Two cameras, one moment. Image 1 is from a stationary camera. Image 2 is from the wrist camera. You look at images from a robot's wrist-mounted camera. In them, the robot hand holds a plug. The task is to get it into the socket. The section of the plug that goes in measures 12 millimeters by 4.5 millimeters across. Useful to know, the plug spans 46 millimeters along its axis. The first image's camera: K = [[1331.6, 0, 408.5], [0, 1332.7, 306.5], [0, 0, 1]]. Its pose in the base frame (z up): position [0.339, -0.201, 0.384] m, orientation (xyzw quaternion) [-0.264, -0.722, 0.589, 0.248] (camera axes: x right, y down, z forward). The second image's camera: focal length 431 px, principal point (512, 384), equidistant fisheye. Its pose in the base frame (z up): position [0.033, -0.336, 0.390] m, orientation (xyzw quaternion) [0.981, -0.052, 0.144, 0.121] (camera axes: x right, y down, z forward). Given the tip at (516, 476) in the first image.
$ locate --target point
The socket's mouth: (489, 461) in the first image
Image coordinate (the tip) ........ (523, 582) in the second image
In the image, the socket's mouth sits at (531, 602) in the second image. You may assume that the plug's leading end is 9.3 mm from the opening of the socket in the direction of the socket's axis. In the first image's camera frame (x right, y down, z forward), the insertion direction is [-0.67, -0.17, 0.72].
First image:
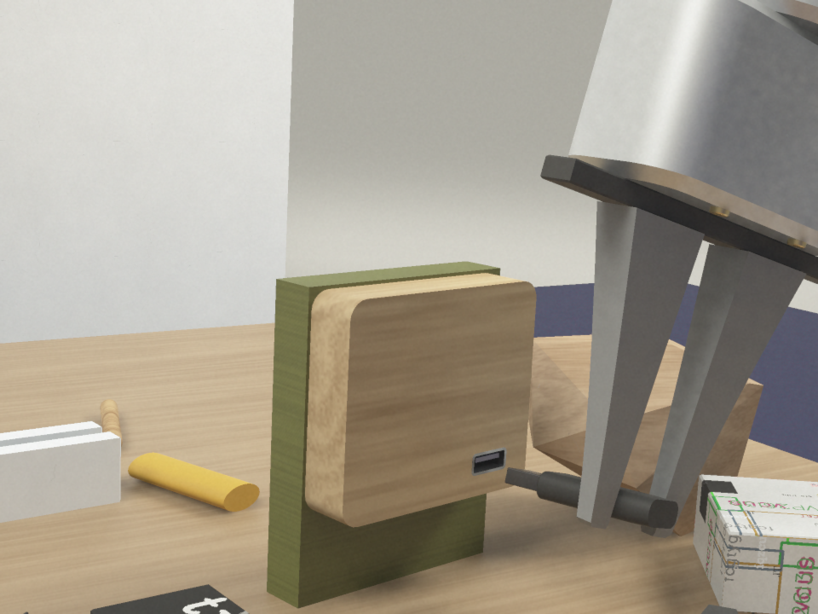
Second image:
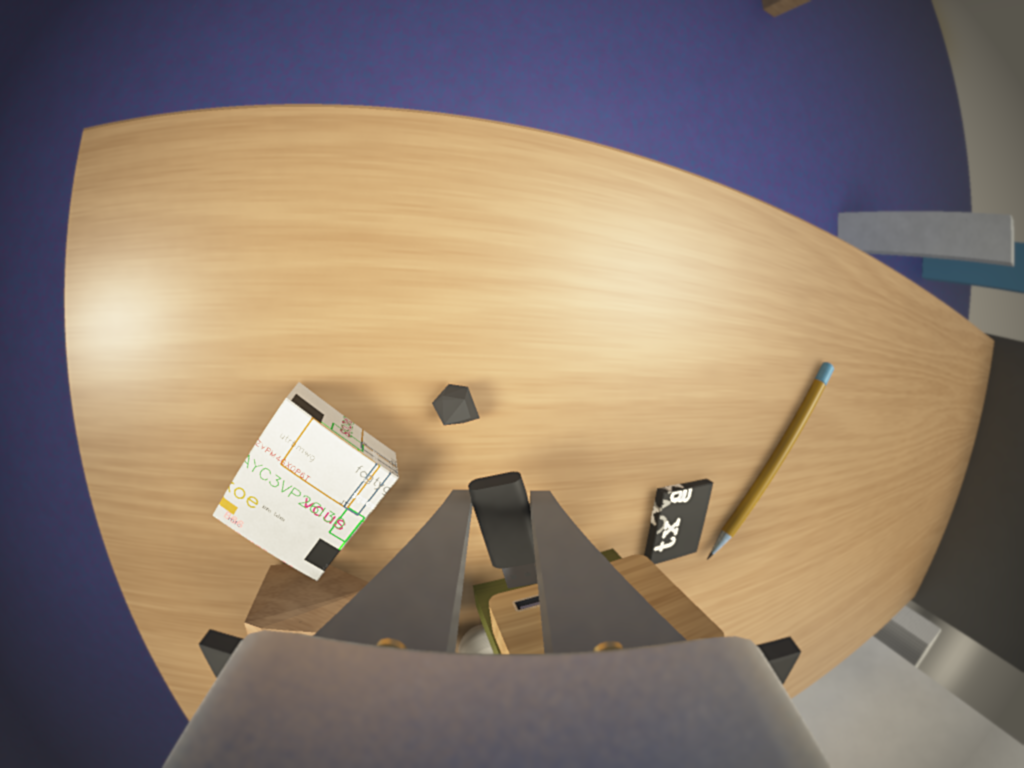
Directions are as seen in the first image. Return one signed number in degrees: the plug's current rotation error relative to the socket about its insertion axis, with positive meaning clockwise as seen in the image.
16
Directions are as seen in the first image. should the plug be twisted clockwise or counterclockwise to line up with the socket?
counterclockwise
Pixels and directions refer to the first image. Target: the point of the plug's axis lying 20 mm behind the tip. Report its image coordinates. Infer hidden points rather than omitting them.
(577, 491)
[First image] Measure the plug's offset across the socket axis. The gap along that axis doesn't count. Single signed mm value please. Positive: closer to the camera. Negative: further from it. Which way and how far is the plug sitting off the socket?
-2.6
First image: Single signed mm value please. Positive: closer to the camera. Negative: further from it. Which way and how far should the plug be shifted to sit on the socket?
2.6
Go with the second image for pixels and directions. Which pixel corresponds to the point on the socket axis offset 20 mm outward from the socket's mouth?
(529, 562)
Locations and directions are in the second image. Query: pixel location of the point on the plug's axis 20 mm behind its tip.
(512, 543)
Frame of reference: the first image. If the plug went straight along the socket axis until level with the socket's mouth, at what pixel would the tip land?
(493, 468)
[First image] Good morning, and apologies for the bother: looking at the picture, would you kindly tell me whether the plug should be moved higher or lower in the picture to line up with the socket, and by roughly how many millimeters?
Higher, by 1.4 mm
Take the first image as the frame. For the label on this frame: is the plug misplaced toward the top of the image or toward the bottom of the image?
Bottom
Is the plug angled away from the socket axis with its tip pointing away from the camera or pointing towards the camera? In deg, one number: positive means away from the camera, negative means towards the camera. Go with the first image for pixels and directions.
-8
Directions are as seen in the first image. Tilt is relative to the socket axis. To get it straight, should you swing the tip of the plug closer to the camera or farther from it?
farther
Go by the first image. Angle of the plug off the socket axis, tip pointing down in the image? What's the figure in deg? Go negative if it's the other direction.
4
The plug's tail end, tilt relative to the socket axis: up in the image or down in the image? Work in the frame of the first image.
up
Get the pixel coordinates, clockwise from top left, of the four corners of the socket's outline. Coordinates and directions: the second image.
(514, 602), (544, 594), (549, 601), (517, 610)
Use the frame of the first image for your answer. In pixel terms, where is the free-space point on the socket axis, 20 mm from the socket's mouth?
(540, 479)
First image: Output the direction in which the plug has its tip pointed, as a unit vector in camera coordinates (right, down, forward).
[-0.78, -0.14, 0.61]
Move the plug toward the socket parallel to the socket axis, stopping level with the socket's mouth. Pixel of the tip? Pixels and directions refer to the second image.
(524, 599)
